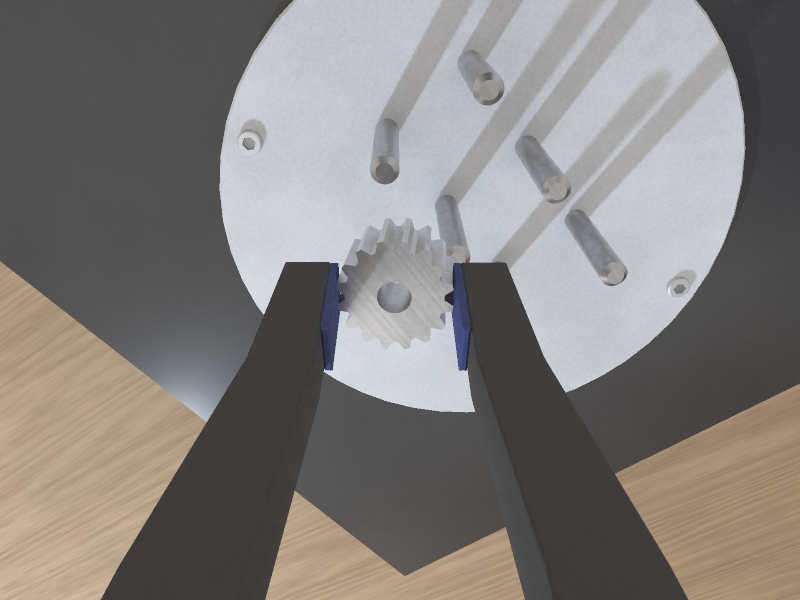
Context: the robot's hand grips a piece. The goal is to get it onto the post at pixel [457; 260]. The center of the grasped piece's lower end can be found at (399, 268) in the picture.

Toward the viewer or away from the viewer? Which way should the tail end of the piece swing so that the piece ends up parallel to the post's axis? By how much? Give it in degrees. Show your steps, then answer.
Leading end at (399, 268)
10 mm back along its center line: (396, 287)
If it were straight, that would be at (400, 291)
The difference has a component of 4.2 px toward the viewer
At about 4.19 px/mm, that's 4.2 / 4.19 = 1.0 mm
Its tail end leans asin(1.0 / 10) = 6° that way, so its leading end points away from the viewer
So: Away, 6°
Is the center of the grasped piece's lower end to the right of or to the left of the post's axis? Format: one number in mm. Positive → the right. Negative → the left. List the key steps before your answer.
Leading end at (399, 268), post at (457, 260)
Gap along the axis ≈ 8.0 mm
Pushed straight on, it lands at (399, 253)
Its miss has a component of 56.6 px to the left
Scale that way ≈ 4.23 px/mm
Offset = 56.6 / 4.23 = 13.4 mm
So: -13.4
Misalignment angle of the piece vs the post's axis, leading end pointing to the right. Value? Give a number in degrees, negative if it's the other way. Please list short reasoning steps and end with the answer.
Leading end at (399, 268)
10 mm back along its center line: (396, 287)
If it were straight, that would be at (400, 291)
The difference has a component of 3.2 px to the left
At about 4.79 px/mm, that's 3.2 / 4.79 = 0.7 mm
Its tail end leans asin(0.7 / 10) = 4° that way, so its leading end points to the right
So: 4
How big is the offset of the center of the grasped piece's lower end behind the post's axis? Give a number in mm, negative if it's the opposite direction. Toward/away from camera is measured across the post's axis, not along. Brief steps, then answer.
Leading end at (399, 268), post at (457, 260)
Gap along the axis ≈ 8.0 mm
Pushed straight on, it lands at (399, 253)
Its miss has a component of 13.4 px toward the viewer
Scale that way ≈ 3.79 px/mm
Offset = 13.4 / 3.79 = 3.5 mm
So: -3.5
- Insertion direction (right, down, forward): [-0.01, -0.51, 0.86]
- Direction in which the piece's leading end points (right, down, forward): [0.07, -0.43, 0.90]
